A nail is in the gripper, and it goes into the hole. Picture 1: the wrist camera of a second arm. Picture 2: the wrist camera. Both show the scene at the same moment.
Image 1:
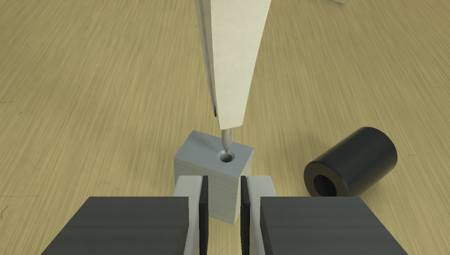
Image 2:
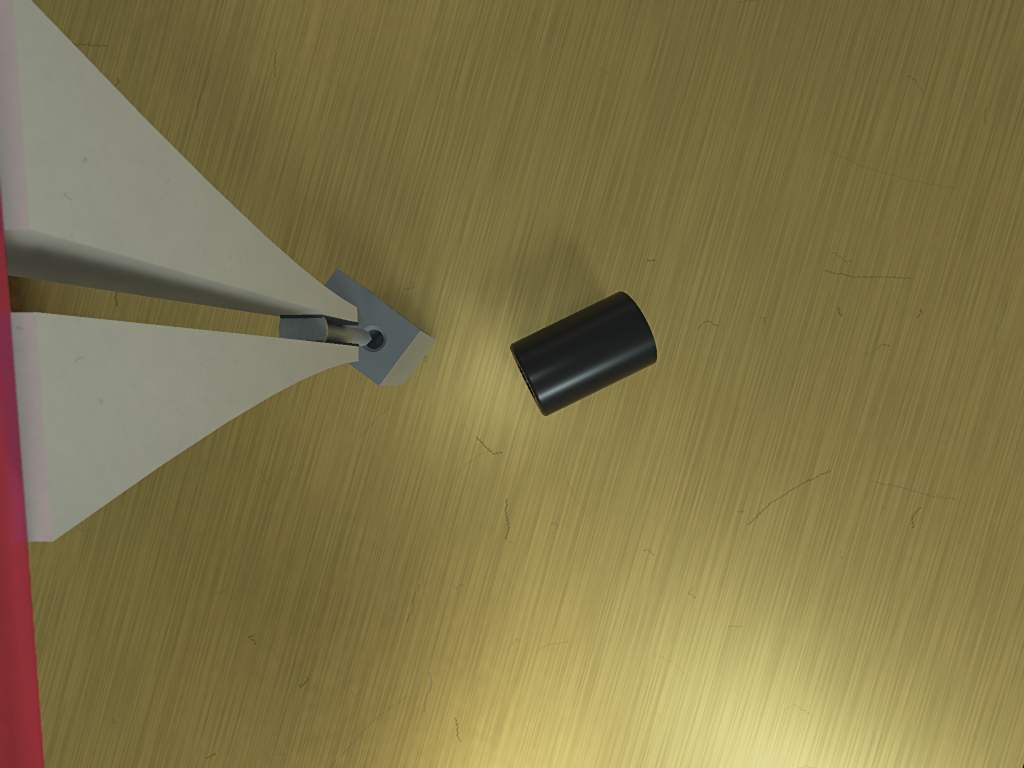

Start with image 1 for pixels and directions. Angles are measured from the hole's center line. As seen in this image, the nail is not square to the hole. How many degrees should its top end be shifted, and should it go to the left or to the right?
2 degrees, to the right
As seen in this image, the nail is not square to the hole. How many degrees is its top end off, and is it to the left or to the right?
2 degrees, to the left
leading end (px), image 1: (226, 152)
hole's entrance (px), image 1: (226, 156)
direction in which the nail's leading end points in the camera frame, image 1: [0.00, 0.73, 0.68]
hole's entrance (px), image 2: (372, 338)
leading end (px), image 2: (370, 338)
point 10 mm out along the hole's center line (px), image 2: (364, 336)
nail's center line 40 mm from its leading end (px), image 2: (319, 331)
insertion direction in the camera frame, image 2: [-0.01, -0.02, 1.00]
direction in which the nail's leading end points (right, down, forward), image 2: [0.04, -0.06, 1.00]
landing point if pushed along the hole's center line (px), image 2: (373, 339)
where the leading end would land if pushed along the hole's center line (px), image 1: (226, 156)
